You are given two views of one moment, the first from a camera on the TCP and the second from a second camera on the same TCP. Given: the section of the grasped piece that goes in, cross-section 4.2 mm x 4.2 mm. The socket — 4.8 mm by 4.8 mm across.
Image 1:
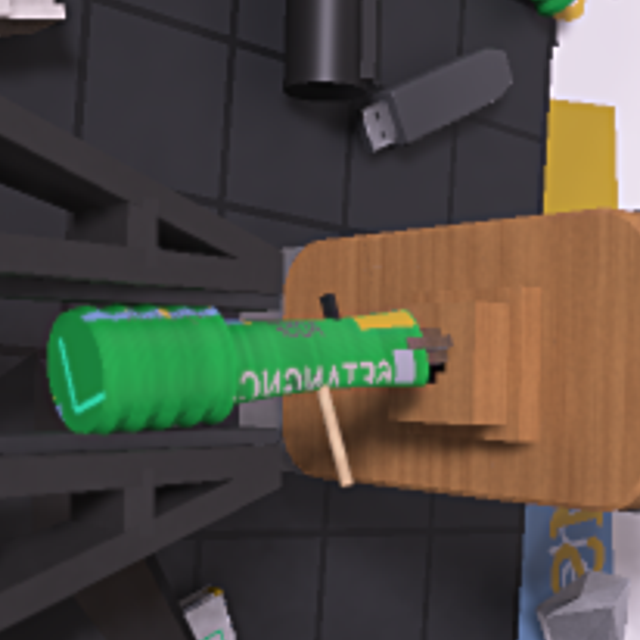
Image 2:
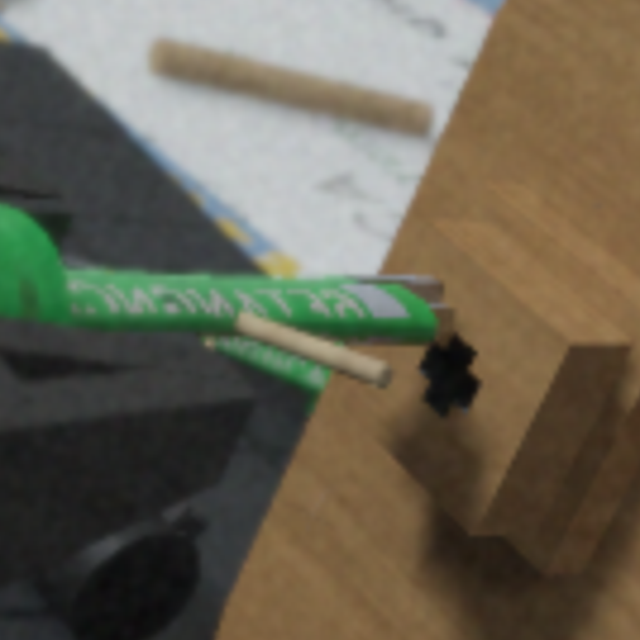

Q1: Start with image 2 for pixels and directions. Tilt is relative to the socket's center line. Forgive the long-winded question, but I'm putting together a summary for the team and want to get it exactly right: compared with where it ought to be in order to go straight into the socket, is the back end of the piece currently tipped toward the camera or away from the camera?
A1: Toward
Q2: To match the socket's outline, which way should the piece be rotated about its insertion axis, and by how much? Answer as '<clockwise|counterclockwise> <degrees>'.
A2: clockwise 18
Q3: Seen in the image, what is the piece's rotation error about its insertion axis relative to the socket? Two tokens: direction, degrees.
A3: anticlockwise 18
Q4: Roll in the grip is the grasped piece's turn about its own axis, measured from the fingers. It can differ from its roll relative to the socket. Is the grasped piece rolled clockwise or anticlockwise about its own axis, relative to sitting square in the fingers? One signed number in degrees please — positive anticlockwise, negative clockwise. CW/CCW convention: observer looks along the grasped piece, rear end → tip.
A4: 18
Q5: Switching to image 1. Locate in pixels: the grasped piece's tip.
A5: (440, 345)
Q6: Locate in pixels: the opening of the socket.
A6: (429, 363)
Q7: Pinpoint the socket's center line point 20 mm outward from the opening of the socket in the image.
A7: (304, 360)
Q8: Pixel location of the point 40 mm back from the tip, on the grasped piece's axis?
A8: (165, 366)
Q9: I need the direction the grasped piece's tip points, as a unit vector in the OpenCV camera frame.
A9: [0.73, -0.07, 0.68]
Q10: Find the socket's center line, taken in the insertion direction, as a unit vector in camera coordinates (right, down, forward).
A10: [0.76, 0.00, 0.64]
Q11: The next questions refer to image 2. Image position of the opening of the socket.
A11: (449, 376)
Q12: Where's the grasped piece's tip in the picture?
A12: (430, 311)
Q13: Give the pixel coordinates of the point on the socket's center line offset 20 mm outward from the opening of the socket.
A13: (206, 378)
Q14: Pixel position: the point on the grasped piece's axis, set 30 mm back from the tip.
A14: (70, 304)
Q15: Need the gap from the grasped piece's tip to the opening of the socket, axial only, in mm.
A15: 2 mm
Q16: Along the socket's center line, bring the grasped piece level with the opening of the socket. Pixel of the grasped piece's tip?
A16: (452, 312)
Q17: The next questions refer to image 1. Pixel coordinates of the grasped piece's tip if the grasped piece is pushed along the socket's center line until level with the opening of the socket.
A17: (451, 346)
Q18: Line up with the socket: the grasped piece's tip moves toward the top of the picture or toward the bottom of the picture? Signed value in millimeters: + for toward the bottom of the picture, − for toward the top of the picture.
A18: 2
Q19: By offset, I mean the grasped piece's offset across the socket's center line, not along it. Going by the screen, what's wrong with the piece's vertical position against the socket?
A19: It's high
